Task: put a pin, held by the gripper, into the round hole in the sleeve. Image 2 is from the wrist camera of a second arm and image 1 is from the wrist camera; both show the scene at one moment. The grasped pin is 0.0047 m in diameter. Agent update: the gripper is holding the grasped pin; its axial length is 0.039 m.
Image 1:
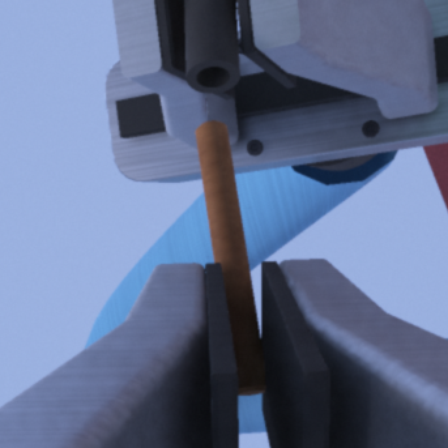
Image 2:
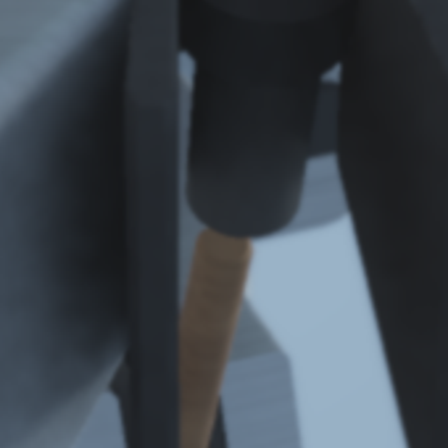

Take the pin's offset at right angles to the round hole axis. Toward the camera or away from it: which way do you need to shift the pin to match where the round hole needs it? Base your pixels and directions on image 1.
Away
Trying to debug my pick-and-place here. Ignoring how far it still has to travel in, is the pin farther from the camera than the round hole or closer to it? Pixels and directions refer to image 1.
Closer
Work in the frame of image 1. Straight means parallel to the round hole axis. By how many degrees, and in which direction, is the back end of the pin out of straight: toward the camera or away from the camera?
3°, away from the camera
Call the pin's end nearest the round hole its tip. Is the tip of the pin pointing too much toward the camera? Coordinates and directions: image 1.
Yes
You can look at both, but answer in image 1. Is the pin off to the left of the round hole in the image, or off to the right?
It's off to the left.
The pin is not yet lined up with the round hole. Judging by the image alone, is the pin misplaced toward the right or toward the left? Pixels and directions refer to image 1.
Toward the left
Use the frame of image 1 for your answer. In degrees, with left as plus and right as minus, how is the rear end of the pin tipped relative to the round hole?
-6°
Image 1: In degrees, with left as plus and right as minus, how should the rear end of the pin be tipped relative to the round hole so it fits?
+6°
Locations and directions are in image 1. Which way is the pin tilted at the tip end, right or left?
Left
